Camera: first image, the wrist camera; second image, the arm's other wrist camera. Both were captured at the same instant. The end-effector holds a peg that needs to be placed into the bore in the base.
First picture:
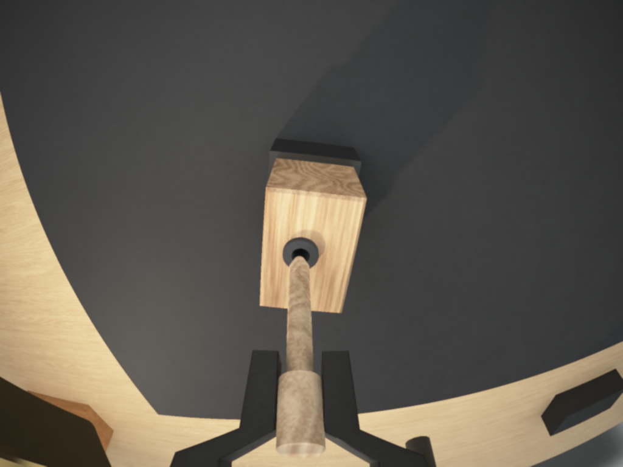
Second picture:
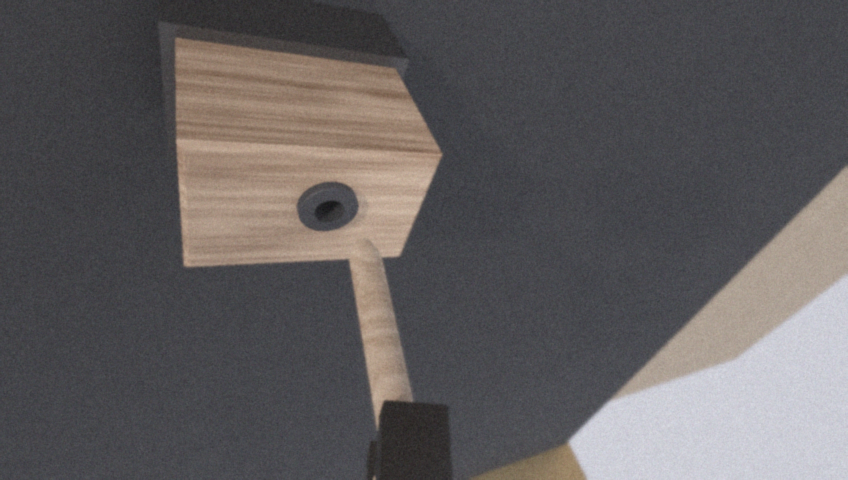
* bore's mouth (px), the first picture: [300, 256]
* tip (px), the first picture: [299, 260]
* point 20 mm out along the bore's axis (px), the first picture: [299, 282]
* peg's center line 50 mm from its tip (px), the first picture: [299, 360]
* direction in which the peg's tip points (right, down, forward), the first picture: [-0.03, -0.56, 0.83]
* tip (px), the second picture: [362, 243]
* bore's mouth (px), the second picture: [329, 211]
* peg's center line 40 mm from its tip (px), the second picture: [389, 384]
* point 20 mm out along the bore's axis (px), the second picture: [345, 266]
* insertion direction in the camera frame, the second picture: [-0.32, -0.74, 0.59]
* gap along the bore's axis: 13.0 mm
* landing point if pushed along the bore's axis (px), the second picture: [351, 209]
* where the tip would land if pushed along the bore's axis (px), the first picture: [300, 244]
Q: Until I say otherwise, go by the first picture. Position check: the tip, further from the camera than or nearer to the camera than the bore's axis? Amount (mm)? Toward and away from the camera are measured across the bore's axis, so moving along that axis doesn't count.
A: nearer, 6.3 mm
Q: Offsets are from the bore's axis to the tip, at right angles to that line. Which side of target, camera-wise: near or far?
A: Near.
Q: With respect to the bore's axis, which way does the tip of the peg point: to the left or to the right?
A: left
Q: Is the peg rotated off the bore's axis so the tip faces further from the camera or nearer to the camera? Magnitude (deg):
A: nearer, 5 degrees
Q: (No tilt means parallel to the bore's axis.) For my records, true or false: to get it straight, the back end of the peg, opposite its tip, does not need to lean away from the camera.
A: True
